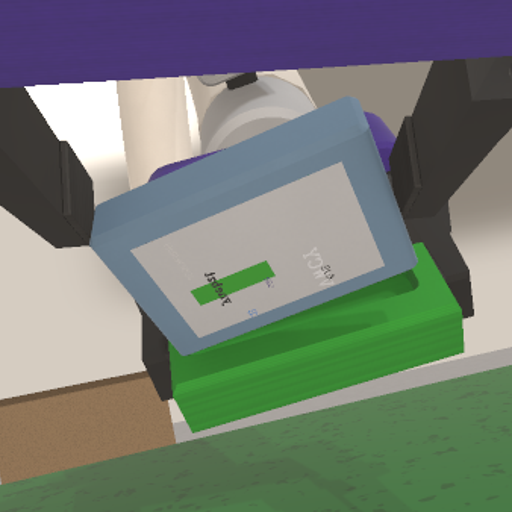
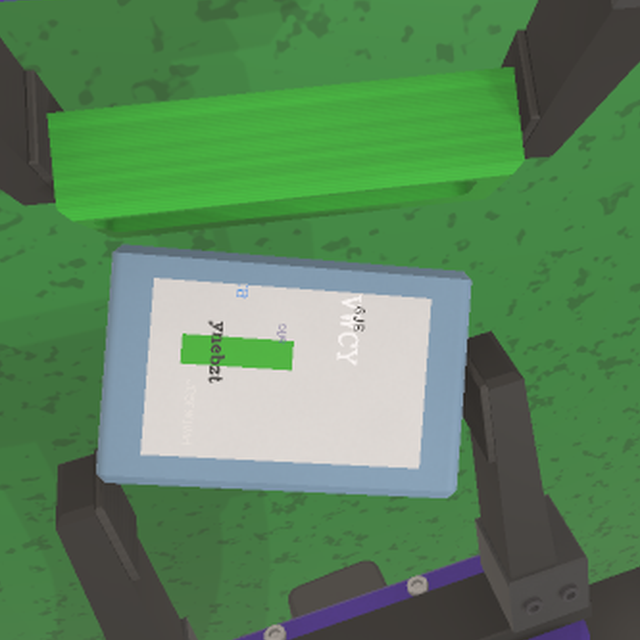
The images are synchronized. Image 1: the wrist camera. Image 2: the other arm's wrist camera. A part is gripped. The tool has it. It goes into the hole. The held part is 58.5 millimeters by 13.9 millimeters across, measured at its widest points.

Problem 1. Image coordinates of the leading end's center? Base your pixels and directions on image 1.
(294, 296)
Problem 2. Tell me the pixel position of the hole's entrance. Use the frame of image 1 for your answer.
(296, 303)
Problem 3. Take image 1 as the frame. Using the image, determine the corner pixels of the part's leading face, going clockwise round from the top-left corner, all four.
(187, 322), (402, 237), (413, 268), (187, 355)
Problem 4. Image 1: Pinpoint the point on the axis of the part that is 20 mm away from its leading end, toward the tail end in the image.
(258, 234)
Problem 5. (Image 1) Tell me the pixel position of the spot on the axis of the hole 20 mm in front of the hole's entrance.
(278, 239)
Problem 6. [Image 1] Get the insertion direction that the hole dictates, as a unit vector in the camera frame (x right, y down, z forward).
[0.19, 0.70, 0.69]
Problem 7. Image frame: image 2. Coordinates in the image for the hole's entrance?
(289, 207)
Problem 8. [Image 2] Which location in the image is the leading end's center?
(296, 259)
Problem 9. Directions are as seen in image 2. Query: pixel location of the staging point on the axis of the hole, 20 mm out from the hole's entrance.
(303, 330)
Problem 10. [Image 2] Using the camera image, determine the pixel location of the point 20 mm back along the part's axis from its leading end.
(287, 377)
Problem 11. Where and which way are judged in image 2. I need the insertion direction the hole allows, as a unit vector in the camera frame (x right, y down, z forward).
[-0.11, -0.99, 0.03]
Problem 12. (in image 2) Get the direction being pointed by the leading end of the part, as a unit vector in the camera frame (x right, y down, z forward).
[0.07, -1.00, 0.01]
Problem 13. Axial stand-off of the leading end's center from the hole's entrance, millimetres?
8.0 mm
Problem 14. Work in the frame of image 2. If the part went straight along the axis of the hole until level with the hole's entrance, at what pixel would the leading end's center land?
(291, 213)
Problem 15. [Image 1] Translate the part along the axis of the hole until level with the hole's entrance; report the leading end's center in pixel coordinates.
(301, 321)
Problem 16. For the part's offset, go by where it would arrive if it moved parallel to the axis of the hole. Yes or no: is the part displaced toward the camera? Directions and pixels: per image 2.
No
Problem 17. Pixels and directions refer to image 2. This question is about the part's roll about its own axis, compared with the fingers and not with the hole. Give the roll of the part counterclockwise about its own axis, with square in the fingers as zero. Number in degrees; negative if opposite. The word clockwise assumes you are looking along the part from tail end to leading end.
+0.9
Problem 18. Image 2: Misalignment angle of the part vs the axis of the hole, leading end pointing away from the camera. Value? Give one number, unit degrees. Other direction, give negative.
-1.8
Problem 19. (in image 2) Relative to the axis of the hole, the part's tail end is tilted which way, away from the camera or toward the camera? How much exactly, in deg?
1.8° away
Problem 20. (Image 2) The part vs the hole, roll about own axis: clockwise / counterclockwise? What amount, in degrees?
4.7° clockwise
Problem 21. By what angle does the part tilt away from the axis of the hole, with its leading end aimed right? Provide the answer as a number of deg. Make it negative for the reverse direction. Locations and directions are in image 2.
+10.5
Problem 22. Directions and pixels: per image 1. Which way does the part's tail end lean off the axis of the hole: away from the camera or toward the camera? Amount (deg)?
1.5° toward
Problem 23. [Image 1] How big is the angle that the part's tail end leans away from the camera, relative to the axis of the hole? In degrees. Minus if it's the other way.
-1.5
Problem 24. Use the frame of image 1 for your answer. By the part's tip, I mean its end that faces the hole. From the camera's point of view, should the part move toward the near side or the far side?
Toward the far side.
